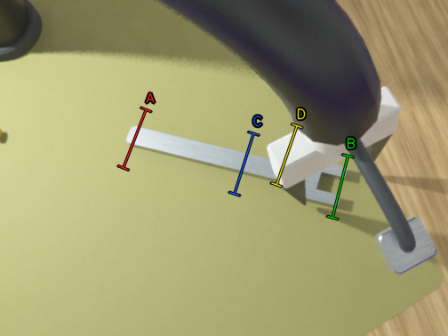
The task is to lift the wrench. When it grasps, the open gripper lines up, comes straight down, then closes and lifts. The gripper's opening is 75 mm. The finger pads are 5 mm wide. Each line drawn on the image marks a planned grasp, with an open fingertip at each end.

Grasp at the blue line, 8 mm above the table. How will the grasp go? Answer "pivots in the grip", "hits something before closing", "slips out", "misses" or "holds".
holds
